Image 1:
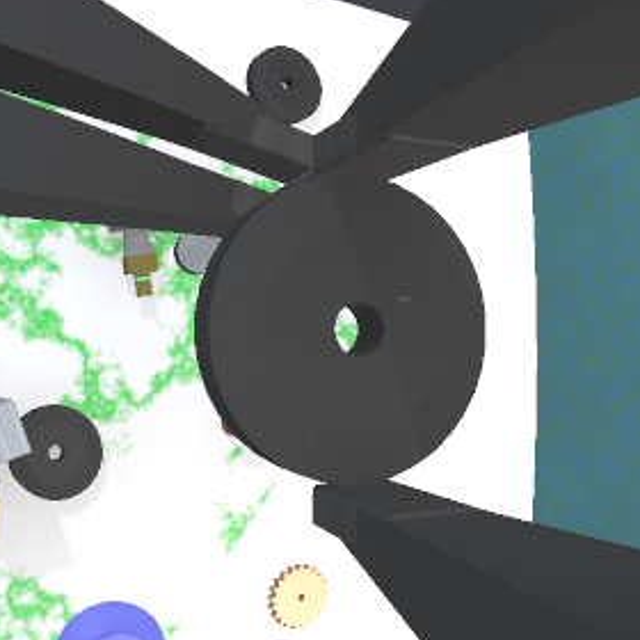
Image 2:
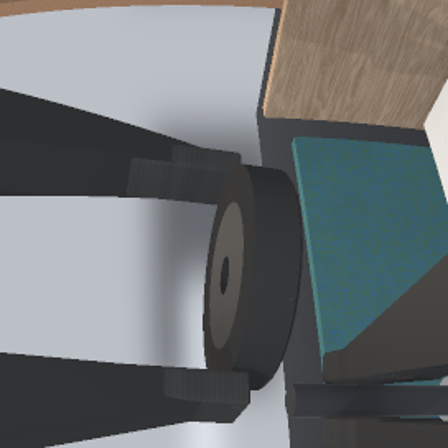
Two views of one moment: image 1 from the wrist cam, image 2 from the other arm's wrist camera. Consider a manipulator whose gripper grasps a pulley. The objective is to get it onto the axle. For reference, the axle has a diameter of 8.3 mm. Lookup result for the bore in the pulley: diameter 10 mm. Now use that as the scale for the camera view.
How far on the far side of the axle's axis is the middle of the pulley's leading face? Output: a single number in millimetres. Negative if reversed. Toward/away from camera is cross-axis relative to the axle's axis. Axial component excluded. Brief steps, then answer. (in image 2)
Image 2: leading end at [265, 279], axle at [290, 400]
Image 1: leading end at [334, 329], axle at [335, 179]
Let g be the gap along the axis, d the offset away from image 2's camera, and s the offset downward in image 2
s ≈ -29.9 mm
In image 2 it looks 6.3 mm out along the axis: 0.95 g + 0.32 d + 0.04 s = 6.3
In image 1 it looks 25.7 mm across the axis (down is positive): 0.8 d - 0.6 s = 25.7
Solving: g = 4.6 mm, d = 9.7 mm
Answer: 9.7

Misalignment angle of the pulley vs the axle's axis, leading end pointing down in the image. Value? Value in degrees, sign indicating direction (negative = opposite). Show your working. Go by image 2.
Leading end at [265, 279]
10 mm back along its center line: [227, 275]
If it were straight, that would be at [227, 277]
The difference has a component of 2.0 px up in the image
At about 3.92 px/mm, that's 2.0 / 3.92 = 0.5 mm
Its back end leans asin(0.5 / 10) = 3° that way, so its leading end points down in the image
Answer: 3

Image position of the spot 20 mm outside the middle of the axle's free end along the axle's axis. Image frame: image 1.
[383, 154]

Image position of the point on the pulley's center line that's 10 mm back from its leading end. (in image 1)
[358, 329]

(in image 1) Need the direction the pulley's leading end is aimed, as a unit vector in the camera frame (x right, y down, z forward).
[-0.26, 0.03, 0.97]

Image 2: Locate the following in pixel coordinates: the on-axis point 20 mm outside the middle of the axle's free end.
[209, 399]

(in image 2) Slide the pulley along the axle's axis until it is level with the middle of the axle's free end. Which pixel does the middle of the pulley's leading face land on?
[282, 280]

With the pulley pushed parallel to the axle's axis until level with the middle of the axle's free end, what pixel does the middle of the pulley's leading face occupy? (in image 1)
[324, 331]
